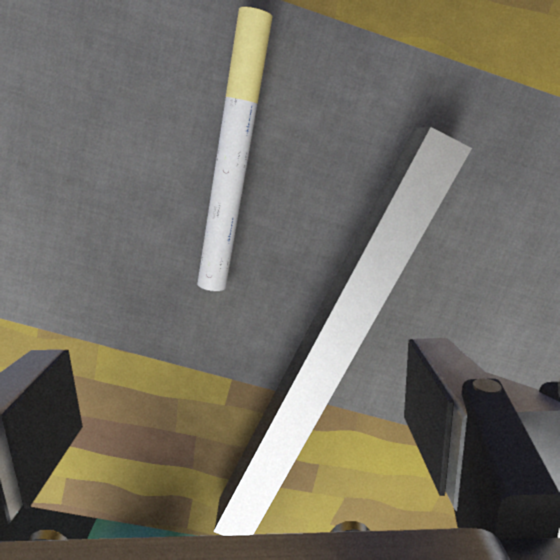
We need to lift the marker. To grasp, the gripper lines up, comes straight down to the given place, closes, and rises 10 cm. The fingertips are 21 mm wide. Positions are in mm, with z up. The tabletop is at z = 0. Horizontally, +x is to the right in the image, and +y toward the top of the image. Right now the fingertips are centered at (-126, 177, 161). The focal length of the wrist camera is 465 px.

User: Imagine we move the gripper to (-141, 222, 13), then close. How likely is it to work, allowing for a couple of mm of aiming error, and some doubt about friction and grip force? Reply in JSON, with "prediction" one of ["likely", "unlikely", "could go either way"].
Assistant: {"prediction": "unlikely"}
